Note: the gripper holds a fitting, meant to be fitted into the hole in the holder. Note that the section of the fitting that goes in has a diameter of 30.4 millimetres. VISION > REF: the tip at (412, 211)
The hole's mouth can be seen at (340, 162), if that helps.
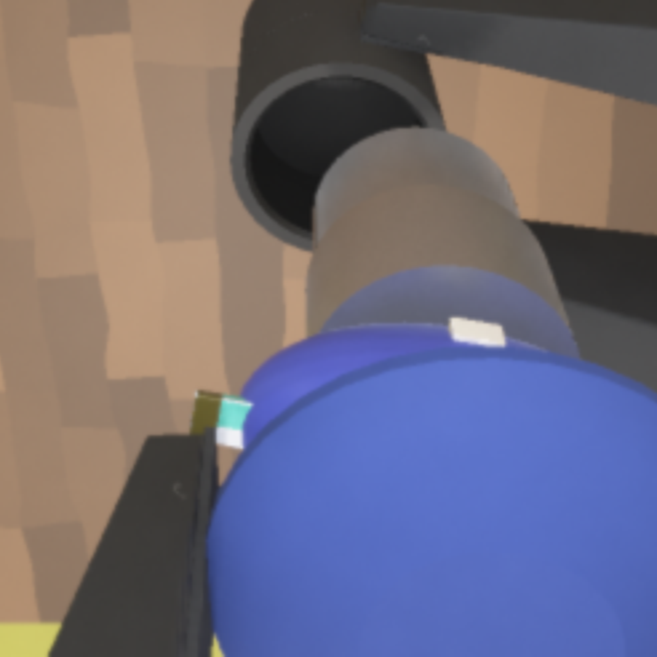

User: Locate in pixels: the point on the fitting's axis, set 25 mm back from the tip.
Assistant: (430, 312)

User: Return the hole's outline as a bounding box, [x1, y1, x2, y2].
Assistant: [250, 81, 430, 239]

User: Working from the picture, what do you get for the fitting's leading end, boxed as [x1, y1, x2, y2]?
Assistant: [318, 127, 507, 291]

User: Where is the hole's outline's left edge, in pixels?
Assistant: (251, 172)

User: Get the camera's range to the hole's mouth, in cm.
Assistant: 20.1 cm

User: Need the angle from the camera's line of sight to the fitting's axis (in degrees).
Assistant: 32

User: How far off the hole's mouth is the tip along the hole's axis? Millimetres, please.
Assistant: 19 mm

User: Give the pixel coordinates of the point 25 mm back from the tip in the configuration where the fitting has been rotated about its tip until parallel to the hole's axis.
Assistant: (432, 316)

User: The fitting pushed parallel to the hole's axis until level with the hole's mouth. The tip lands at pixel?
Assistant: (401, 150)

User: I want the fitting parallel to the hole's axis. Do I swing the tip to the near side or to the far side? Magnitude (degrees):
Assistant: 1° to the near side

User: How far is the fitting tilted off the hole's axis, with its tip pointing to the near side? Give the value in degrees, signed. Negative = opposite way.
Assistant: -1

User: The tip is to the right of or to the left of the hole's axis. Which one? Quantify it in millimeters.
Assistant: 10 mm right

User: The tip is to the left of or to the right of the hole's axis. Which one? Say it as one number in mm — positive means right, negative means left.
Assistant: 10

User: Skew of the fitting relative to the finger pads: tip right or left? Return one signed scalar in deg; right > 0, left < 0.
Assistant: 0

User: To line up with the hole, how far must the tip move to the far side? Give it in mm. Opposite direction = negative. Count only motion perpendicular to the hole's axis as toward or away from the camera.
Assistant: 1

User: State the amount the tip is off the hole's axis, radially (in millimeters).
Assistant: 11
